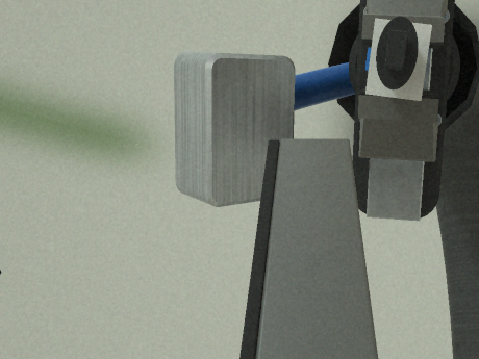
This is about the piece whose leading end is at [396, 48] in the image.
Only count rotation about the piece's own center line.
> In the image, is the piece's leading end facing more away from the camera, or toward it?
Toward
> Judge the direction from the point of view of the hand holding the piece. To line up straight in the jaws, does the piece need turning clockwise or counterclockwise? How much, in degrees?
Clockwise, 4°
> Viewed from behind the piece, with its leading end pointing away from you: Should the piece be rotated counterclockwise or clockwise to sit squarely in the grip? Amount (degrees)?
Clockwise, 4°
